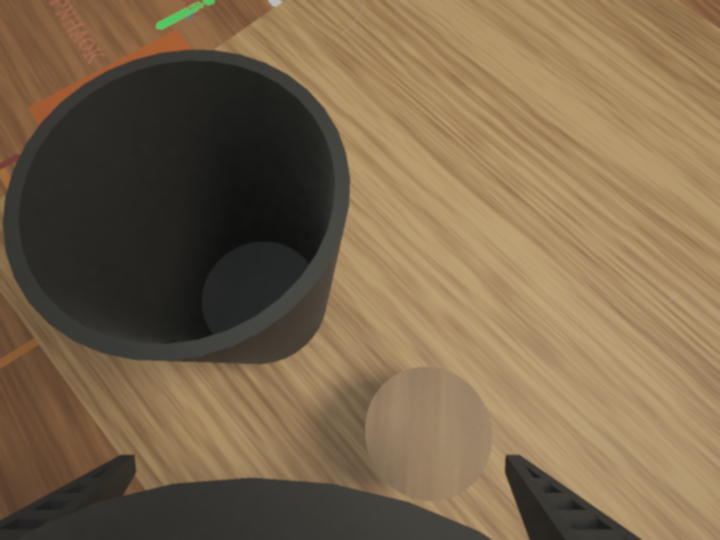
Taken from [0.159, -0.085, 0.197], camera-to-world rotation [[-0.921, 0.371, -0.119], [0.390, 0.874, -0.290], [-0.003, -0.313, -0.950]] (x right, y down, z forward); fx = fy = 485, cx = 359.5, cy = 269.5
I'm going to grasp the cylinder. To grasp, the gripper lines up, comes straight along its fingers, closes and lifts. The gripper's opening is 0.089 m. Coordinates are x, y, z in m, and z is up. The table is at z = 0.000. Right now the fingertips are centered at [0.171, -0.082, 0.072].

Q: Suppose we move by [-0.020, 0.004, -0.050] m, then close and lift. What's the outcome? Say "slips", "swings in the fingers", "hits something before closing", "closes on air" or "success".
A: success

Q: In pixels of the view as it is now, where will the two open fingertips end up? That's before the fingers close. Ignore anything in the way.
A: [260, 440] and [520, 440]

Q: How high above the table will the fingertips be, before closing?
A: 0.021 m
